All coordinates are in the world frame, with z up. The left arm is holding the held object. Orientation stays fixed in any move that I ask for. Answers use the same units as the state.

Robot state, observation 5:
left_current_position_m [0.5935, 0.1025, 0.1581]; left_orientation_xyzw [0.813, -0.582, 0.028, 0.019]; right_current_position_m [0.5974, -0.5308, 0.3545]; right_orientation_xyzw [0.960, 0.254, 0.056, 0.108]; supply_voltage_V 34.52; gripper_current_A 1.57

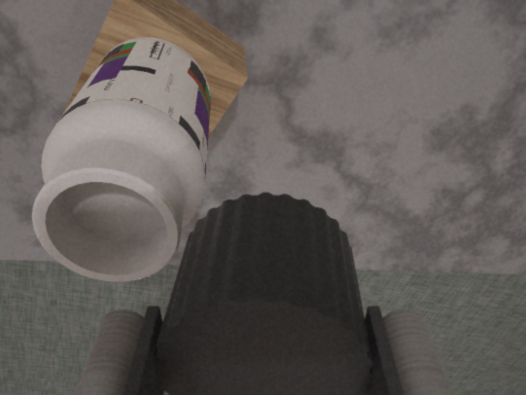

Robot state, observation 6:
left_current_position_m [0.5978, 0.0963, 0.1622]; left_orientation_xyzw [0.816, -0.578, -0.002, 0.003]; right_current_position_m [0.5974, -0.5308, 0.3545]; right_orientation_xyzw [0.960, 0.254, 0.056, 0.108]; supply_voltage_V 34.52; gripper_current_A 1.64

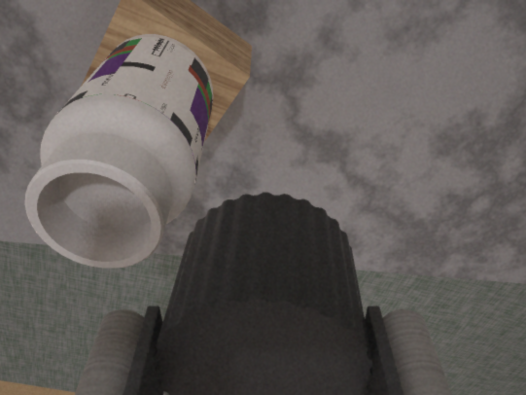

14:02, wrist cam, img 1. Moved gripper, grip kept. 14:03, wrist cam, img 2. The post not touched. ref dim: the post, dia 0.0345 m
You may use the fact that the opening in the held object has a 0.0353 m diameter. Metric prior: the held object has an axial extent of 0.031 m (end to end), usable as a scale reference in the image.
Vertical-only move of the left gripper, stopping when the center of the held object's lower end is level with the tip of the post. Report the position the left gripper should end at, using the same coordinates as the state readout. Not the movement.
[0.5978, 0.0963, 0.1498]
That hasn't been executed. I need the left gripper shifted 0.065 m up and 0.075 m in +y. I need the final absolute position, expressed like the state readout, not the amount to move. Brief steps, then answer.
Now at [0.5978, 0.0963, 0.1622]
Move by [0.0000, 0.0750, 0.0650]
x: 0.5978 + 0.0000 = 0.5978
y: 0.0963 + 0.0750 = 0.1713
z: 0.1622 + 0.0650 = 0.2272
Answer: [0.5978, 0.1713, 0.2272]
